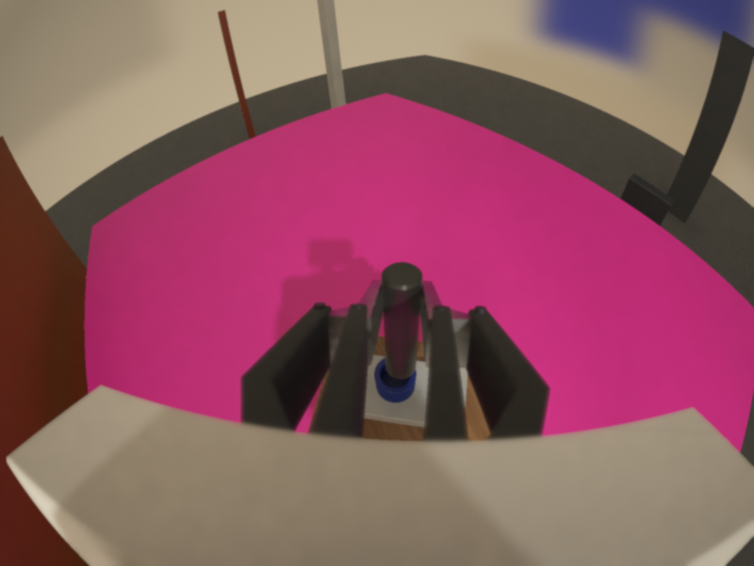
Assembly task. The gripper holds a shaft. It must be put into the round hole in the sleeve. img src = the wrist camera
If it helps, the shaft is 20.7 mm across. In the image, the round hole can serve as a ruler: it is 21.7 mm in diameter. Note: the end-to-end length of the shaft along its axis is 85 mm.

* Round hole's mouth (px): (395, 373)
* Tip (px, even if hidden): (400, 367)
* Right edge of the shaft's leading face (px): (413, 366)
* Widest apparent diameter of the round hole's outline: 30 px
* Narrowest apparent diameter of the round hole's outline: 27 px
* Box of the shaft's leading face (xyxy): [387, 356, 413, 378]
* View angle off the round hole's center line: 24°
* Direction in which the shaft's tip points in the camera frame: [0.05, 0.73, 0.68]
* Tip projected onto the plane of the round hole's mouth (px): (400, 373)
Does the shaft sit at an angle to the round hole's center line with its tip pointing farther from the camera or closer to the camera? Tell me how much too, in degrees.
Closer, 7°
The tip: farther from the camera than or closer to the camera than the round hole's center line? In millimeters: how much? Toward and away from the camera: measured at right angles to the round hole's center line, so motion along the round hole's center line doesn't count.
Closer, 0.3 mm
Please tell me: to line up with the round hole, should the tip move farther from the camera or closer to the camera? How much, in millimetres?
Farther, 0.3 mm
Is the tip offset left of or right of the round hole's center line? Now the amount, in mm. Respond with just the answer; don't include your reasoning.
Right, 3.9 mm
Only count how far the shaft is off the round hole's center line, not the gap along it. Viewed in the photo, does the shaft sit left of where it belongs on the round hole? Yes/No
No
